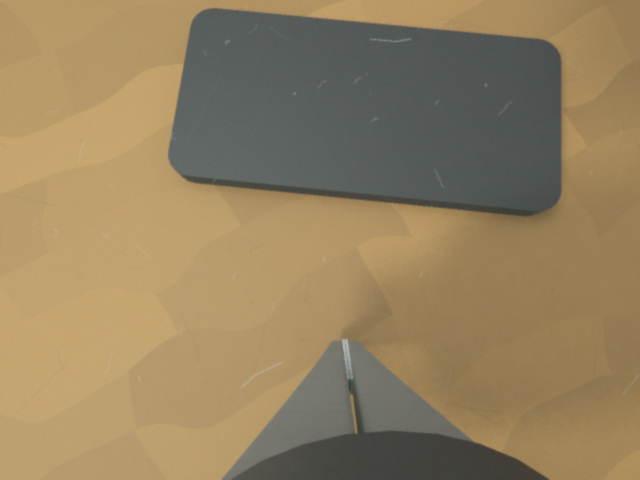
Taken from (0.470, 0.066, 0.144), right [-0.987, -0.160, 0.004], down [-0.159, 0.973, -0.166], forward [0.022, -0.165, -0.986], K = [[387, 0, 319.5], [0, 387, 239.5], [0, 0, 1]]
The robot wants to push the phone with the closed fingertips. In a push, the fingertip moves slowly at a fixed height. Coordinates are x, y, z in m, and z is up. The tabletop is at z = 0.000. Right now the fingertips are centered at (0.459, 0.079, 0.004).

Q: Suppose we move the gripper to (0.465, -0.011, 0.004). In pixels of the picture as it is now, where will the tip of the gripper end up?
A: (365, 106)

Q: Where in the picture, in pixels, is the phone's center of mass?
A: (367, 110)

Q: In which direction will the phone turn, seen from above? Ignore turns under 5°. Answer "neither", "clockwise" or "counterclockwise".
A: neither
